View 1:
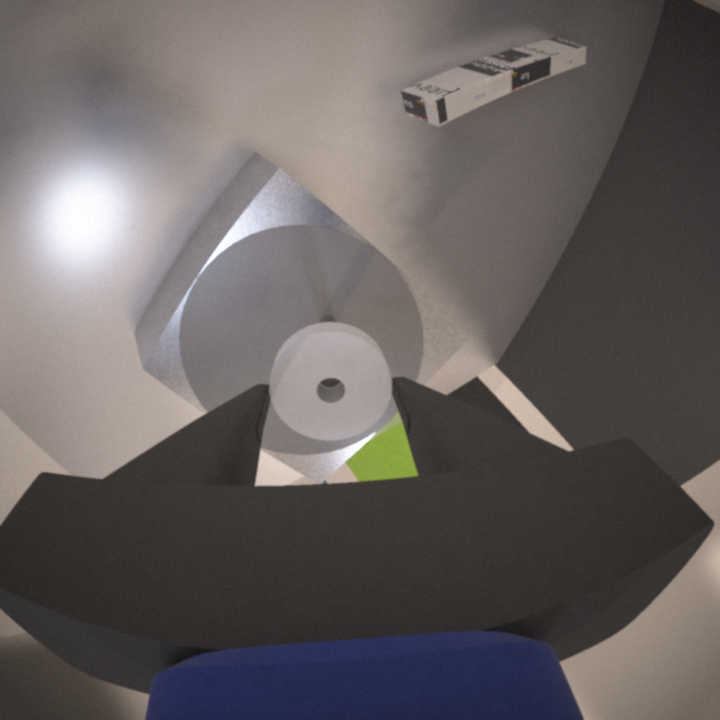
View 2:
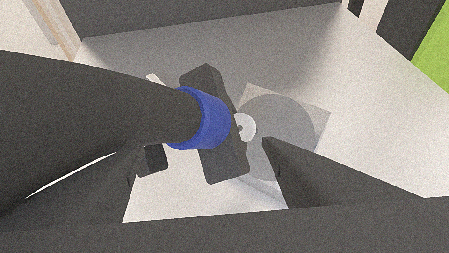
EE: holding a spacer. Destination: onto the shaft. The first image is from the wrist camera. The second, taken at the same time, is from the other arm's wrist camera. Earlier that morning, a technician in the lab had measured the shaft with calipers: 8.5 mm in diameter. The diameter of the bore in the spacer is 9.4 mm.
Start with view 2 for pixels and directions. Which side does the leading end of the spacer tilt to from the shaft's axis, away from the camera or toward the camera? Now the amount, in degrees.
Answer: 0.0°
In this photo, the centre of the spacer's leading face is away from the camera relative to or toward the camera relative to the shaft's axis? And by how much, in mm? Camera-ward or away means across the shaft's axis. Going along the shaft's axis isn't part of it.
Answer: Away, 0.2 mm
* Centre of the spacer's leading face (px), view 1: (330, 376)
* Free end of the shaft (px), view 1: (330, 377)
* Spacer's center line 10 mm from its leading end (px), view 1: (330, 390)
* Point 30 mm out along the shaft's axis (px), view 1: (332, 424)
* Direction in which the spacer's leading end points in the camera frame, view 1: [-0.10, -0.40, 0.91]
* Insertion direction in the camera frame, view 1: [-0.10, -0.40, 0.91]
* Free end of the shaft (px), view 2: (242, 128)
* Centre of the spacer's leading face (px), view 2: (242, 128)
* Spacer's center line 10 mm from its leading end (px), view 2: (239, 128)
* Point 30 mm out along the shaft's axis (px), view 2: (234, 127)
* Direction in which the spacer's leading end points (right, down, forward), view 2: [0.41, 0.07, 0.91]
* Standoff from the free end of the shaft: 0.2 mm
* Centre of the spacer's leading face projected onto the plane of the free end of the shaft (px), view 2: (242, 128)
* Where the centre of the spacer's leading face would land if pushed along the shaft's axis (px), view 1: (330, 376)
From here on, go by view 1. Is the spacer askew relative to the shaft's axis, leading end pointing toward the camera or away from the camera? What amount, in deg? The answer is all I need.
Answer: 0.0°
